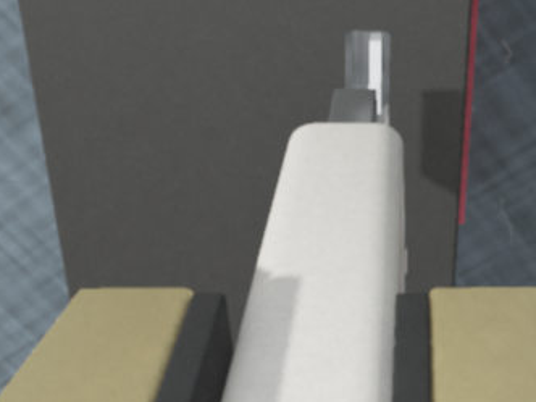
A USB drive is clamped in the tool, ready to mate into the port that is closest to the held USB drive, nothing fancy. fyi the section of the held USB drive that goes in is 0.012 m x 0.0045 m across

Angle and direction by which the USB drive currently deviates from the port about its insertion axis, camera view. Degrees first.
3° counterclockwise
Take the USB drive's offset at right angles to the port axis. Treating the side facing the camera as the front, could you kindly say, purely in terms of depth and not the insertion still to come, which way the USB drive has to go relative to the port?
Toward the front
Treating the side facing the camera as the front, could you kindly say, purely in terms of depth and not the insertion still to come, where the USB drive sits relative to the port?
Behind it
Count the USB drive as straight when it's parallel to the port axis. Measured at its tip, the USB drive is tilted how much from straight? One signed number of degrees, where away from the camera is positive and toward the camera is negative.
-2°
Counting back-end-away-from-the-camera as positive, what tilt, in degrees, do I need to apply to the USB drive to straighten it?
-2 degrees
